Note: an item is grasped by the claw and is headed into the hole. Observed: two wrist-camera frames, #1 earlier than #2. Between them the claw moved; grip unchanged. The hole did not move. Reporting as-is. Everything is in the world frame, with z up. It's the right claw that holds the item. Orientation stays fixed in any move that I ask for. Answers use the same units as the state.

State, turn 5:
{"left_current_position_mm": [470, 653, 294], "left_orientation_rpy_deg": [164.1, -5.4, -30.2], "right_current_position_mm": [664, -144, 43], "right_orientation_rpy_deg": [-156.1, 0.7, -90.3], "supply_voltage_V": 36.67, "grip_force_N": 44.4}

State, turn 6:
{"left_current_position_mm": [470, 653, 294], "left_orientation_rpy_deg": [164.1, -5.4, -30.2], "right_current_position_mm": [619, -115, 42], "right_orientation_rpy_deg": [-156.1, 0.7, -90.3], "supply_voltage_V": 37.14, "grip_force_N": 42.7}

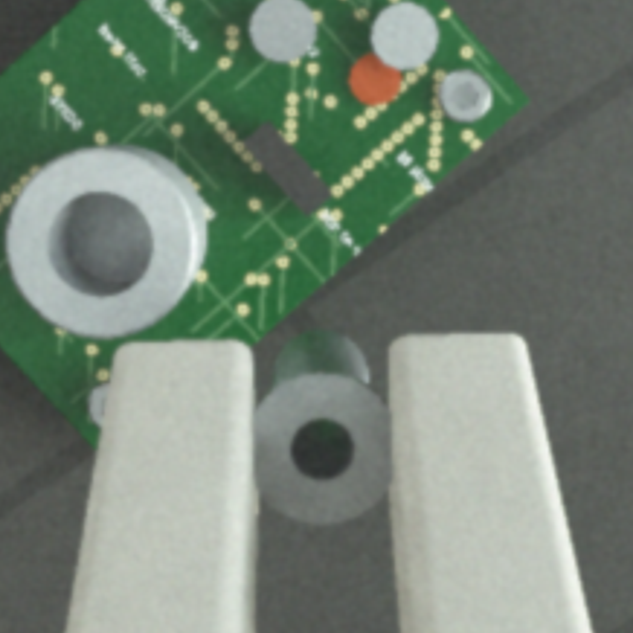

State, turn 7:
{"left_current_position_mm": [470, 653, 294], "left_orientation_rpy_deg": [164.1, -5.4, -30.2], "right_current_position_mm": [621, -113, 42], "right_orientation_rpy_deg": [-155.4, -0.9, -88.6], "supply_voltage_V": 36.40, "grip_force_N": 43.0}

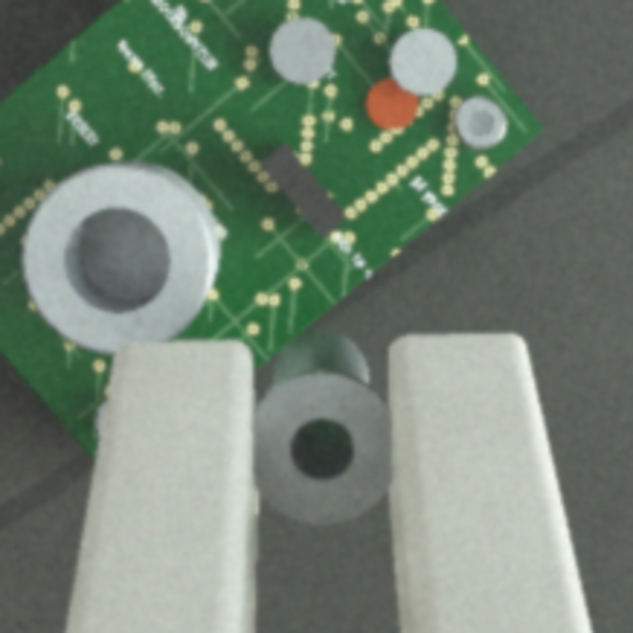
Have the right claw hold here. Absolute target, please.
[621, -113, 42]
